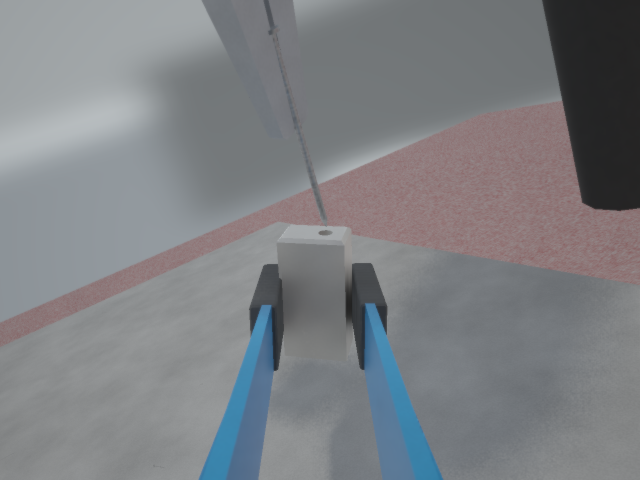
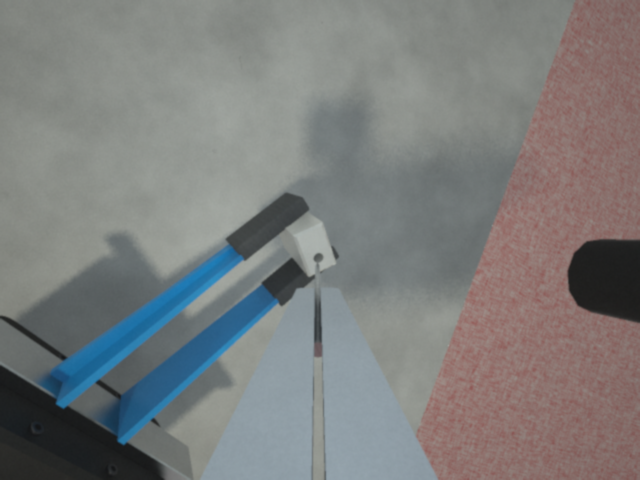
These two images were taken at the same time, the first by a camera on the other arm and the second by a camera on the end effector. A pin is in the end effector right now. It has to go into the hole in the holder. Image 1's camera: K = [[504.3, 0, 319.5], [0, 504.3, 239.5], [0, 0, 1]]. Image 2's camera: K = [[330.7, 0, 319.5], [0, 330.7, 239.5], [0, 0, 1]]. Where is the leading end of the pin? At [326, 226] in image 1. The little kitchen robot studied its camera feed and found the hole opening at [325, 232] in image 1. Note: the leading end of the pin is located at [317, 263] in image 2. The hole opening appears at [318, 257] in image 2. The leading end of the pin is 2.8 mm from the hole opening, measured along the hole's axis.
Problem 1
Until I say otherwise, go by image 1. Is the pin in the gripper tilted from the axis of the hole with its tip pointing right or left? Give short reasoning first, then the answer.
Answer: Tip at [326, 226]
50 mm back along its center line: [283, 76]
If it were straight, that would be at [320, 59]
The difference has a component of 36.2 px left
At about 3.72 px/mm, that's 36.2 / 3.72 = 9.7 mm
Its back end leans asin(9.7 / 50) = 11° that way, so its tip points right
=> Right

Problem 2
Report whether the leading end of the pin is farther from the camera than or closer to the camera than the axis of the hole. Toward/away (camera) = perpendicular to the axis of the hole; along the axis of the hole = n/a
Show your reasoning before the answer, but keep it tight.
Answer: Image 1: tip at [326, 226], hole at [325, 232]
Image 2: tip at [317, 263], hole at [318, 257]
Let g be the gap along the axis, d the offset away from image 1's camera, and s the offset to the right in image 1
s ≈ 0.3 mm
In image 1 it looks 1.9 mm out along the axis: 0.93 g + 0.36 d = 1.9
In image 2 it looks 2.0 mm across the axis (down is positive): -0.98 d + 0.19 s = 2.0
Solving: g = 2.8 mm, d = -2.0 mm
=> Closer

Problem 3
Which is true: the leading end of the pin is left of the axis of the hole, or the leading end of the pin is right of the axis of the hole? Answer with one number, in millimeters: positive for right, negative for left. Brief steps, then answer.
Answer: Tip at [326, 226], hole at [325, 232]
Gap along the axis ≈ 2.8 mm
Pushed straight in, it lands at [326, 234]
Its miss has a component of 1.0 px right
Scale that way ≈ 3.11 px/mm
Offset = 1.0 / 3.11 = 0.3 mm
=> +0.3

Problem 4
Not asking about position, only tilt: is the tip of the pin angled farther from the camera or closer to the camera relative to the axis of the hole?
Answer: Farther
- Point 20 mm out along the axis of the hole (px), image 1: [323, 172]
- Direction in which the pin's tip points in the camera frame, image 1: [0.23, 0.76, 0.61]
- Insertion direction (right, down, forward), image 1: [0.04, 0.93, 0.37]
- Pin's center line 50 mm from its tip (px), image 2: [317, 324]
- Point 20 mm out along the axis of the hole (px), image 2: [336, 275]
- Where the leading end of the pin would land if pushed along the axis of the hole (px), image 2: [315, 261]
